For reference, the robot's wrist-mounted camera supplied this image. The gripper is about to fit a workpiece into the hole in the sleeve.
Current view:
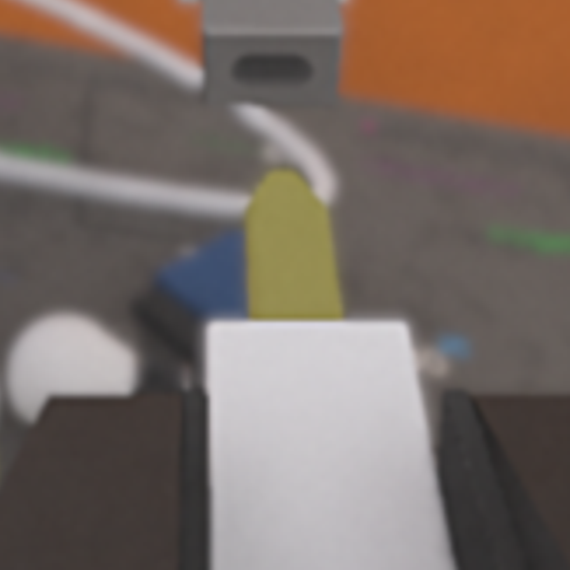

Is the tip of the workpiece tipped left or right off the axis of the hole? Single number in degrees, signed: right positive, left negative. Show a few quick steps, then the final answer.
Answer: Tip at [282, 175]
20 mm back along its center line: [307, 440]
If it were straight, that would be at [308, 440]
The difference has a component of 0.2 px left
At about 19.24 px/mm, that's 0.2 / 19.24 = 0.0 mm
Its back end leans asin(0.0 / 20) = 0° that way
Final answer: 0
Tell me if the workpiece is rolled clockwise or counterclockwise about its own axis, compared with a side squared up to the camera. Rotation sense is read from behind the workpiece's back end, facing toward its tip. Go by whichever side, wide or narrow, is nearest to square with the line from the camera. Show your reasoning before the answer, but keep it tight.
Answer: Across its tip, its midline runs from [266, 175] to [298, 175]
Square to the camera, that would run from [266, 177] to [298, 174]
So it's rolled about 7° clockwise
Final answer: Clockwise
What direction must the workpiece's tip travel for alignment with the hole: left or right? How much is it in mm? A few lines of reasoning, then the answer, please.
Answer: Tip at [282, 175], hole at [271, 71]
Gap along the axis ≈ 12.0 mm
Pushed straight in, it lands at [272, 67]
Its miss has a component of 0.9 px right
Scale that way ≈ 13.06 px/mm
Offset = 0.9 / 13.06 = 0.1 mm
Final answer: Left, 0.1 mm
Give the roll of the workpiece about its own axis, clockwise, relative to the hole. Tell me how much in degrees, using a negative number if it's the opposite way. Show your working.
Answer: Across its tip, its midline runs from [266, 175] to [298, 175]
Matched to the hole, that would run from [266, 175] to [298, 175]
So it's rolled about 0°
Final answer: 0
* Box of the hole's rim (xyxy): [231, 54, 312, 87]
